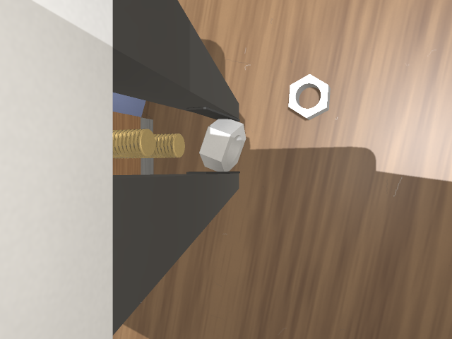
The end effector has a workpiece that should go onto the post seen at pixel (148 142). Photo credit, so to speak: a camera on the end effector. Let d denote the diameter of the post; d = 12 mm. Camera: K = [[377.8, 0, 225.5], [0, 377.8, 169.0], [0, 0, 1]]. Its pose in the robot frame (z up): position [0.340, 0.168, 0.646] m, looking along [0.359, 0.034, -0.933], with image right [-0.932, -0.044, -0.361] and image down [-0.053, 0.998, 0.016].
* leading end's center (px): (212, 141)
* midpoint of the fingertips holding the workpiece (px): (231, 146)
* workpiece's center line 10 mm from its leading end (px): (233, 149)
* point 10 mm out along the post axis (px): (169, 142)
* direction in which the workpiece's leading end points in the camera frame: [-0.87, -0.35, 0.33]
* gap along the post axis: 24 mm
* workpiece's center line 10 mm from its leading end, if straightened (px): (235, 140)
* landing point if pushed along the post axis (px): (161, 142)
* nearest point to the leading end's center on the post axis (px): (202, 141)
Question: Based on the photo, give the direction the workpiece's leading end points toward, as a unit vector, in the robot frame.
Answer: [0.95, -0.30, 0.00]
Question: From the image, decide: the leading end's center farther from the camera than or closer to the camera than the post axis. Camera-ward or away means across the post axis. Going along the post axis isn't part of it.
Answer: farther
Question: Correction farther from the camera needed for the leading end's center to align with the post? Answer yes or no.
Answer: no
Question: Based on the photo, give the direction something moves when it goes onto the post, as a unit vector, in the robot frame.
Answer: [1.00, 0.05, 0.00]
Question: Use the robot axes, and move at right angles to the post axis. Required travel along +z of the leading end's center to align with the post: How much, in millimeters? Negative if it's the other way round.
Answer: 11
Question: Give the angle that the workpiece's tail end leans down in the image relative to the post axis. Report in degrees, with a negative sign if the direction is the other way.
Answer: 21
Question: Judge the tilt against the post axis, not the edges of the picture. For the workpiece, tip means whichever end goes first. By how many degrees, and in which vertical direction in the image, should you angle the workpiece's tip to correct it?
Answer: 21° down
